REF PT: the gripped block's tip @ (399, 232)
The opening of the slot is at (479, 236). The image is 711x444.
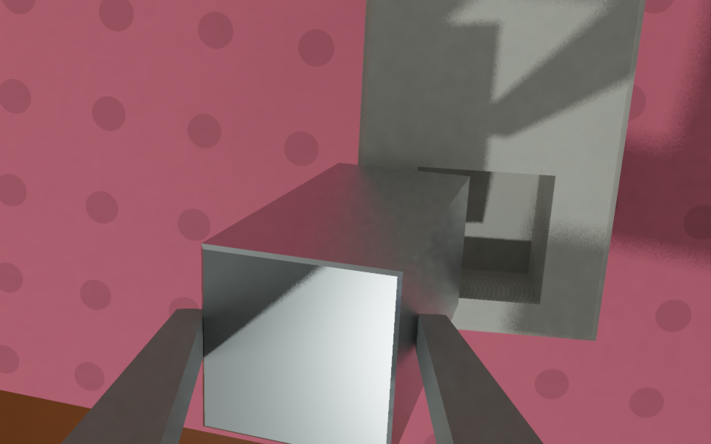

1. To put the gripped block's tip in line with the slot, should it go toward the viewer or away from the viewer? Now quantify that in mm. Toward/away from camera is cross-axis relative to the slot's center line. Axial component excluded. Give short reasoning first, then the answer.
Tip at (399, 232), slot at (479, 236)
Gap along the axis ≈ 4.4 mm
Pushed straight in, it lands at (399, 228)
Its miss has a component of 11.6 px toward the viewer
Scale that way ≈ 3.37 px/mm
Offset = 11.6 / 3.37 = 3.4 mm
Answer: away, 3.4 mm
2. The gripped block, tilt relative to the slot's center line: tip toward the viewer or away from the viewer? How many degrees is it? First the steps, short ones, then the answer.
Tip at (399, 232)
50 mm back along its center line: (347, 293)
If it were straight, that would be at (389, 296)
The difference has a component of 3.1 px toward the viewer
At about 4.34 px/mm, that's 3.1 / 4.34 = 0.7 mm
Its tail end leans asin(0.7 / 50) = 1° that way, so its tip points away from the viewer
Answer: away, 1°
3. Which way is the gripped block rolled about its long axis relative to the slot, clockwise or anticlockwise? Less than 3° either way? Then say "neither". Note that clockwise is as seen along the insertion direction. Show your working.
Across its tip, its midline runs from (339, 225) to (461, 240)
Matched to the slot, that would run from (339, 225) to (461, 240)
So it's rolled about 0°
Answer: neither
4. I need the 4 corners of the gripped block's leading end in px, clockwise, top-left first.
(342, 165), (467, 178), (456, 300), (337, 282)
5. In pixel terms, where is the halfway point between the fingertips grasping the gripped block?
(312, 326)
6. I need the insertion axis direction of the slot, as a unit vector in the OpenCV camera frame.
[0.10, -0.26, 0.96]
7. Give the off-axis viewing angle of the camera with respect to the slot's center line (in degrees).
17°
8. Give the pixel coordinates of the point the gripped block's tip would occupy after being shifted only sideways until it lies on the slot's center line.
(480, 241)
